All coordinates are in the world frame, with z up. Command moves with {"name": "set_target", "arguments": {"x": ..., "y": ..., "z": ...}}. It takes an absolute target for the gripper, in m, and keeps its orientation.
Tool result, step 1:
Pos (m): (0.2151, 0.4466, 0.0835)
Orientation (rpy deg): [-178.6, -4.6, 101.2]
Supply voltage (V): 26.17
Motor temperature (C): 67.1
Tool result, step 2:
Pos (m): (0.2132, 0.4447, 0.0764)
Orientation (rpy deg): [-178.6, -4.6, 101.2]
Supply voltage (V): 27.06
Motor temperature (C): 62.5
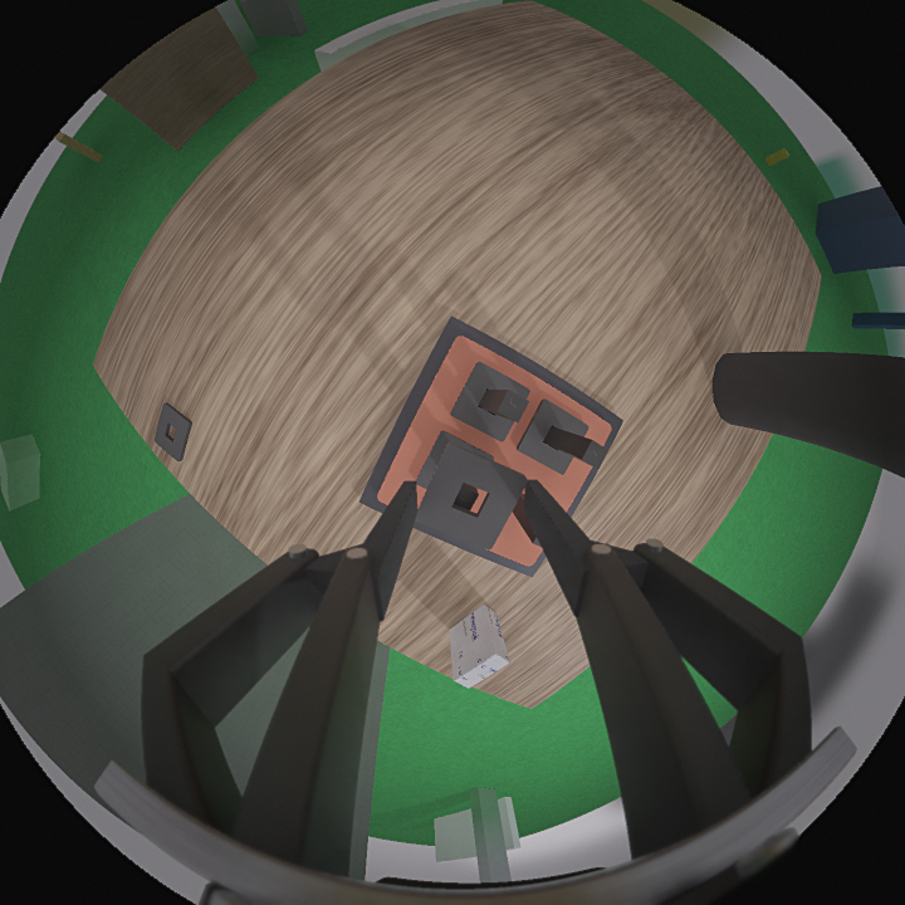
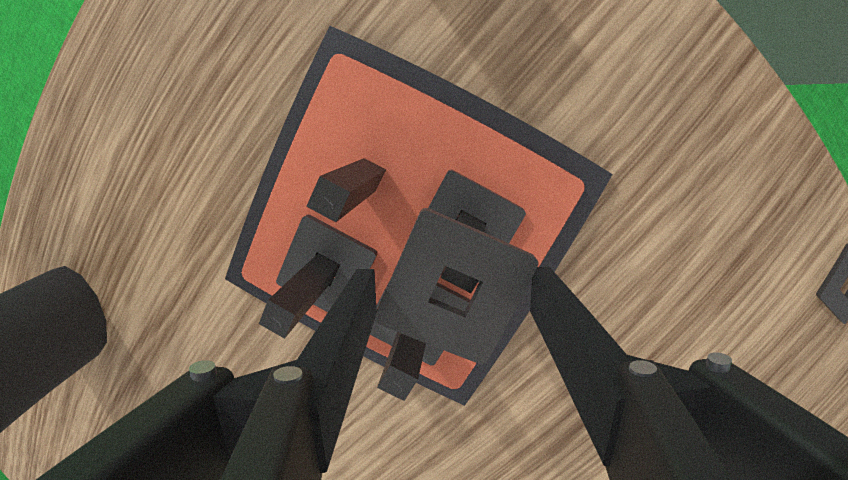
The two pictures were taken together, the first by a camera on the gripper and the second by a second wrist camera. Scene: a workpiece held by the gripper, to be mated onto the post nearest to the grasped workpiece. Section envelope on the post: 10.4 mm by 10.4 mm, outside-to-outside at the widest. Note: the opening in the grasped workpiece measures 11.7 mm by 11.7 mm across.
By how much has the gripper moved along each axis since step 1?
(-0.0019, -0.0019, -0.0071)
